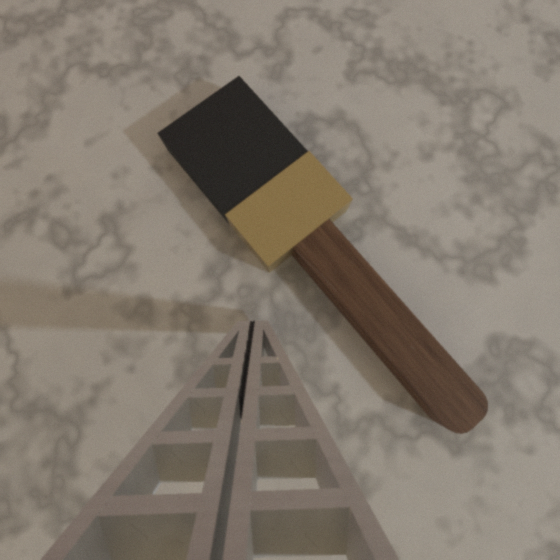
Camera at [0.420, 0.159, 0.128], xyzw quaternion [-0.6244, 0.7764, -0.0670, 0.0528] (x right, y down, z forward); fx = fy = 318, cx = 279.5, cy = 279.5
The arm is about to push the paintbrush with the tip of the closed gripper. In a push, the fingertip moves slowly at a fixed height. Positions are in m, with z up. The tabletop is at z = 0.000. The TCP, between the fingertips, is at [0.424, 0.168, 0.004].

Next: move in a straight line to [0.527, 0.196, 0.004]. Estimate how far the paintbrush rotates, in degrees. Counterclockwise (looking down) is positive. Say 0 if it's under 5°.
0
